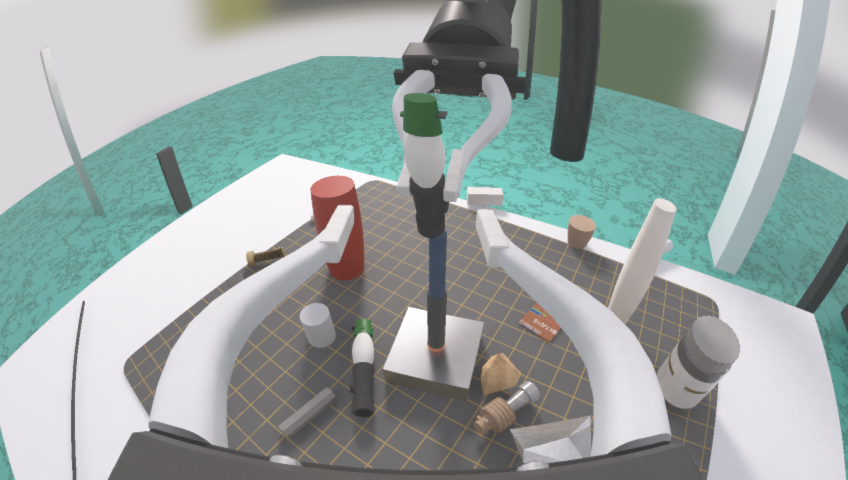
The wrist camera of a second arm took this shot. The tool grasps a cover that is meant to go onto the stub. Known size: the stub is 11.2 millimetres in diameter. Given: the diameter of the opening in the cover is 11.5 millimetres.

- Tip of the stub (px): [437, 233]
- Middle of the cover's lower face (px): [431, 226]
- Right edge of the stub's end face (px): [447, 233]
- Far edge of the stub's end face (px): [437, 228]
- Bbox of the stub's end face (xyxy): [428, 228, 447, 239]
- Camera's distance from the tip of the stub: 22.6 cm
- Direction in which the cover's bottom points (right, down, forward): [0.06, 0.53, 0.85]
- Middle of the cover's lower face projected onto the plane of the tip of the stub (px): [431, 235]

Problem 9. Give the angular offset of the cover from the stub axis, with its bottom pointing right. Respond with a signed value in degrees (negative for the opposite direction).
2

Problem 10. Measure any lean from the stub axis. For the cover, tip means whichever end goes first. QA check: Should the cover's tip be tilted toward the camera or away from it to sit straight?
The tip should be tilted 20° toward the camera.

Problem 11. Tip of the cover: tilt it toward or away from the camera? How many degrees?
Toward, 20°

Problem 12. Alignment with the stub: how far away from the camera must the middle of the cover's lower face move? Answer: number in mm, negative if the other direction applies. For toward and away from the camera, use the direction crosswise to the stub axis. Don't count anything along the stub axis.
1.9
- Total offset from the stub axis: 4.5 mm
